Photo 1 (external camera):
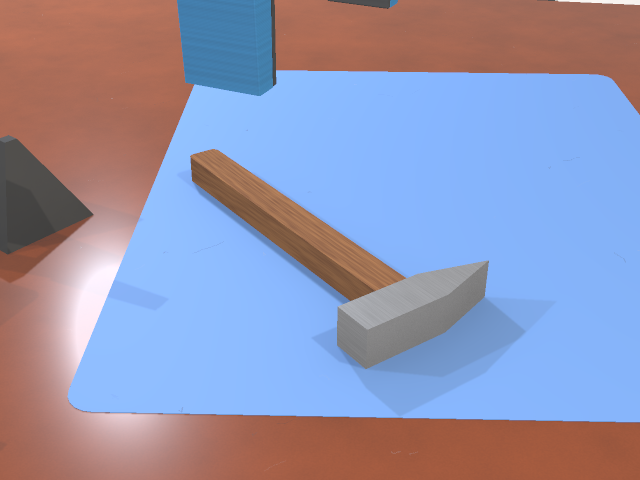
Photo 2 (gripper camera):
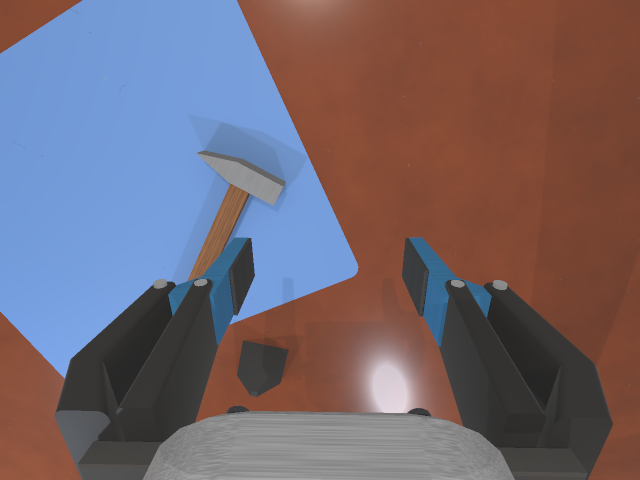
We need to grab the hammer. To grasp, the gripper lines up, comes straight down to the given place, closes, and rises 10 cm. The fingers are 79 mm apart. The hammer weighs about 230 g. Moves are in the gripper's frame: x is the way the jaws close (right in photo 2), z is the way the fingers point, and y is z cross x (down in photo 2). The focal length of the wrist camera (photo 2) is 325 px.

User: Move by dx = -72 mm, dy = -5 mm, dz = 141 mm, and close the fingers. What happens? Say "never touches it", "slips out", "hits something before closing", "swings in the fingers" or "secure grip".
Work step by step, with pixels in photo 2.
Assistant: Open fingertips: [208, 188] and [293, 187]
Their height above the table: 11 mm
Way in: clear.
The fingers overlap it by 10 mm from their tips.
Width at the pads: 57 mm
Once gripped, the pads press on it about 15° from head-on.
Weight: about 230 g
Center of mass: [242, 189], 11 mm horizontally from the middle of where it's gripped
The pads can hold that.
Answer: secure grip

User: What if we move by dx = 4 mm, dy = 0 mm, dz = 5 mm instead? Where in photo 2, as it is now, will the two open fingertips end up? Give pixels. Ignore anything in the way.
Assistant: [262, 253] and [409, 253]

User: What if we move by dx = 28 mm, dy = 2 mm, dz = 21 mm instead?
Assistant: [308, 245] and [443, 245]
